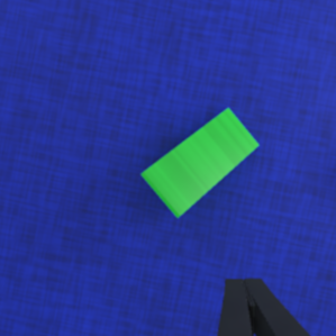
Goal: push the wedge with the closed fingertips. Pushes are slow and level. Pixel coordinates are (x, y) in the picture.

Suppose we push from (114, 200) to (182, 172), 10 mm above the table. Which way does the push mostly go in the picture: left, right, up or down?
right

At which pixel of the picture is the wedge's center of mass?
(192, 168)

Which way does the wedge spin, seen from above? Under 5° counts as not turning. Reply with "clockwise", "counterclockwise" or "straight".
straight
